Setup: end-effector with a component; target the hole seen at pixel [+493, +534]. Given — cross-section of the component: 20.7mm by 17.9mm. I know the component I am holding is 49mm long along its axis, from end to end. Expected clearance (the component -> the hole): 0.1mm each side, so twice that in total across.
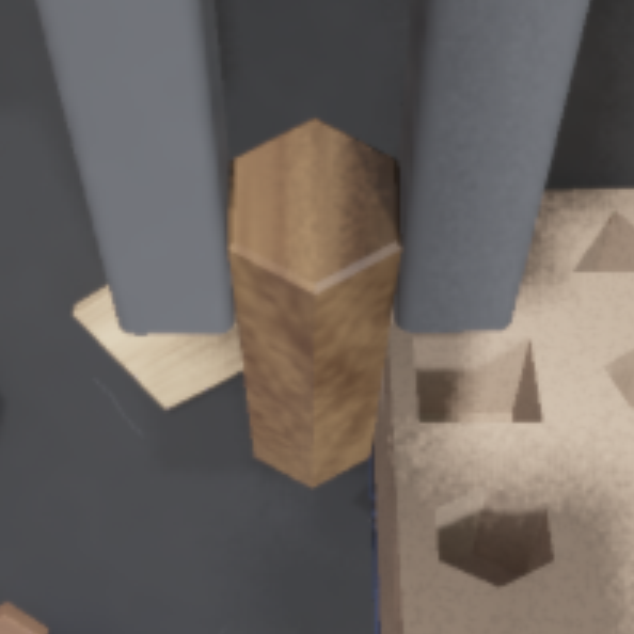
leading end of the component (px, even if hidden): (312, 427)
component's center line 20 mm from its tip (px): (313, 356)
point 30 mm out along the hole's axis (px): (531, 386)
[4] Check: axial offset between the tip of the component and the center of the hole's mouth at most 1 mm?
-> no
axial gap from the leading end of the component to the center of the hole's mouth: 11 mm
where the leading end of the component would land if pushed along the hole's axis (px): (312, 475)
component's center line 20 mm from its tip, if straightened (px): (311, 318)
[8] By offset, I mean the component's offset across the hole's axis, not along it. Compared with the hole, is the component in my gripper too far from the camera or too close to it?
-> It's too far from the camera.
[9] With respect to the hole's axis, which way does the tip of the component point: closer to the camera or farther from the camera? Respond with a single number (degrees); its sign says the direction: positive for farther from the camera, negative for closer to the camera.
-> 18
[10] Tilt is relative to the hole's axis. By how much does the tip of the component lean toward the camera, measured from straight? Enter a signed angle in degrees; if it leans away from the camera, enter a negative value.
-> -18°
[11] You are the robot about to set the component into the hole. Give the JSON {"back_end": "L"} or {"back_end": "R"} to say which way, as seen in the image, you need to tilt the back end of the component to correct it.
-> {"back_end": "L"}
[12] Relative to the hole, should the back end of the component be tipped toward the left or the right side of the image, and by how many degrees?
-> Toward the left side, 3 degrees
